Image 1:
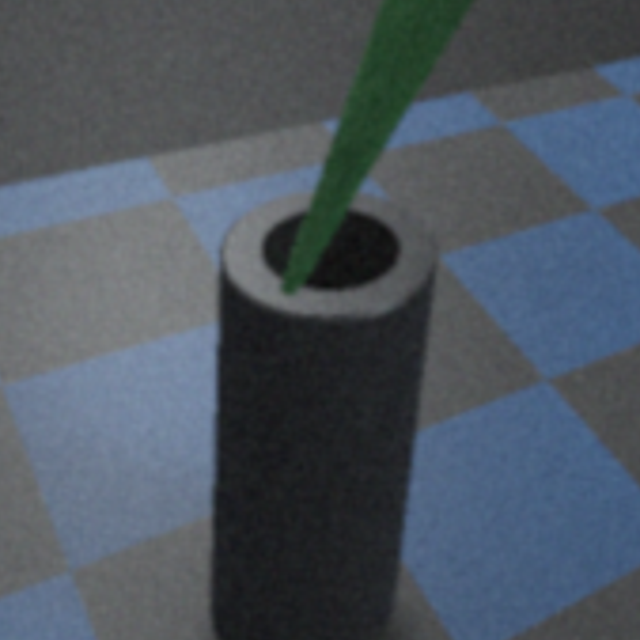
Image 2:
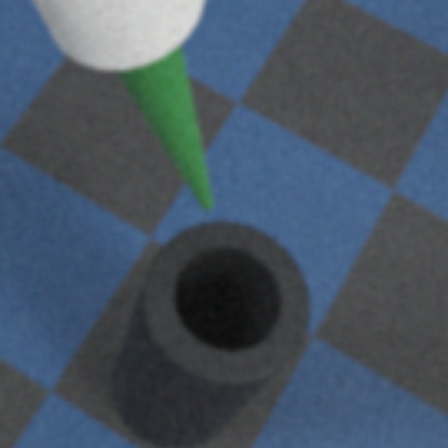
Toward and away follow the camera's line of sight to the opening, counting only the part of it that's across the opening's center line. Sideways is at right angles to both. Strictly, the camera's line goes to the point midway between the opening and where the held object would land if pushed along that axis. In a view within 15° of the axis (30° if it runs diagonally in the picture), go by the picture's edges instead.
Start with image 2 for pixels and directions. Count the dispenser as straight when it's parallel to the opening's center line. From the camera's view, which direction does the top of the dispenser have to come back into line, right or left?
Right
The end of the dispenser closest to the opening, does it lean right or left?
It leans right.
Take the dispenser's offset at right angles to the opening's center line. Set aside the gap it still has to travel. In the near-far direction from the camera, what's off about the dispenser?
It's too far from the camera.
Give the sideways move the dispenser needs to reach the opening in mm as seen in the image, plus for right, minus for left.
+7.7 mm
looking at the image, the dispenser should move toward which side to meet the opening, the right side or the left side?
the right side
